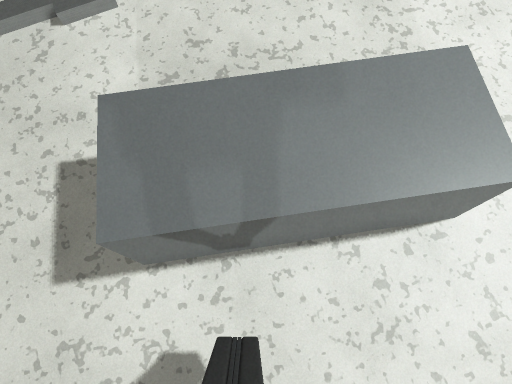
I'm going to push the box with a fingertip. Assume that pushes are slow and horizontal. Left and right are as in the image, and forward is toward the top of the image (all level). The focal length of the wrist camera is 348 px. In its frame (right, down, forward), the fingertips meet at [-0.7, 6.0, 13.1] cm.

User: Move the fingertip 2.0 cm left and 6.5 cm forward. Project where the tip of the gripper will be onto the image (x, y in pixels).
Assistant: [195, 189]

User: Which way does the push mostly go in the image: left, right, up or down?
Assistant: up

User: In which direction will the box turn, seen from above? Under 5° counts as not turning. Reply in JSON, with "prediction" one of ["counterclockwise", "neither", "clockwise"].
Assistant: {"prediction": "clockwise"}
